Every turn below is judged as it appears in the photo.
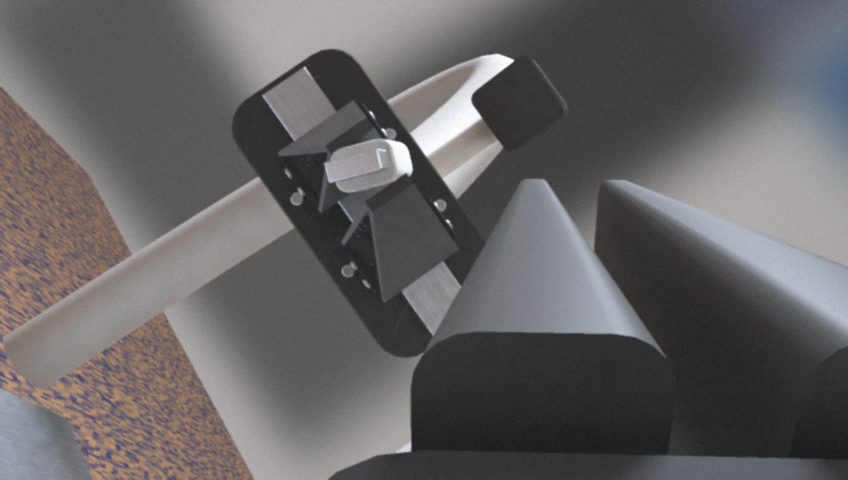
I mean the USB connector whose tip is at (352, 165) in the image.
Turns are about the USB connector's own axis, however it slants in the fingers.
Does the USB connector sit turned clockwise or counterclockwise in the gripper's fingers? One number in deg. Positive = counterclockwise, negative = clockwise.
-21
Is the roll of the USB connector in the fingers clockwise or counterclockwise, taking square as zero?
Clockwise
